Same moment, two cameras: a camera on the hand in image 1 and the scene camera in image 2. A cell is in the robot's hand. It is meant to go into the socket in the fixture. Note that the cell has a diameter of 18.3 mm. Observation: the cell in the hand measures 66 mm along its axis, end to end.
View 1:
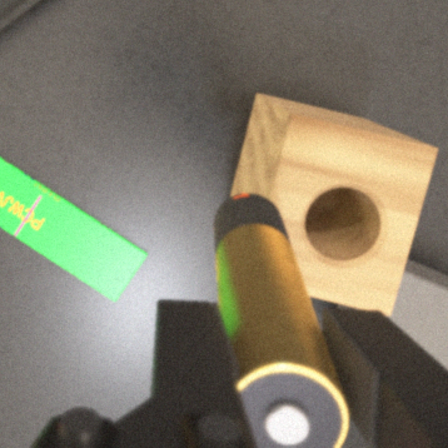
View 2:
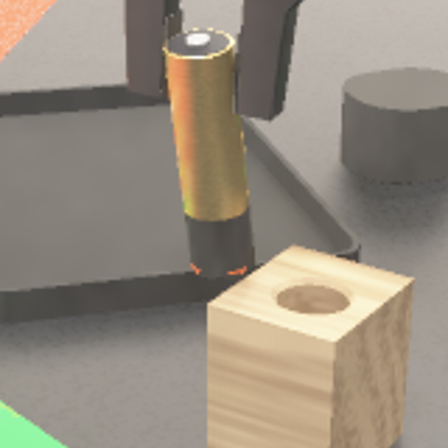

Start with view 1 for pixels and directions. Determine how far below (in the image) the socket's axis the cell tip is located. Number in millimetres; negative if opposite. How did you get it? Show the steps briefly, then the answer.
Leading end at x=248, y=224, socket at x=344, y=226
Gap along the axis ≈ 4.3 mm
Pushed straight in, it lands at x=245, y=219
Its miss has a component of 5.6 px toward the top of the picture
Scale that way ≈ 3.57 px/mm
Offset = 5.6 / 3.57 = 1.6 mm
Answer: -1.6

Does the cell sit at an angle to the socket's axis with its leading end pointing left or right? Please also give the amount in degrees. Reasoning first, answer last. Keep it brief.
Leading end at x=248, y=224
50 mm back along its center line: x=273, y=352
If it were straight, that would be at x=296, y=324
The difference has a component of 22.0 px left
At about 5.72 px/mm, that's 22.0 / 5.72 = 3.8 mm
Its tail end leans asin(3.8 / 50) = 4° that way, so its leading end points right
Answer: Right, 4 deg

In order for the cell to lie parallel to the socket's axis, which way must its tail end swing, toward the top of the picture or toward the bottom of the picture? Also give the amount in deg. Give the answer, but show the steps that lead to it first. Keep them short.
Leading end at x=248, y=224
50 mm back along its center line: x=273, y=352
If it were straight, that would be at x=296, y=324
The difference has a component of 30.2 px toward the bottom of the picture
At about 5.46 px/mm, that's 30.2 / 5.46 = 5.5 mm
Its tail end leans asin(5.5 / 50) = 6° that way, so its leading end points toward the top of the picture
Answer: Up, 6 deg

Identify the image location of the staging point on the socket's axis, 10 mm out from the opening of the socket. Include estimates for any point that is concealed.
x=358, y=239

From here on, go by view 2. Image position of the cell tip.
x=223, y=263

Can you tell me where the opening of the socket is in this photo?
x=313, y=295

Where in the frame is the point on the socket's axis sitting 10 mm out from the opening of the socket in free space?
x=314, y=263

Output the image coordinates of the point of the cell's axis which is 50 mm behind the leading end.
x=204, y=97

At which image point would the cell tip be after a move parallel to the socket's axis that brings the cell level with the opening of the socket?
x=223, y=278
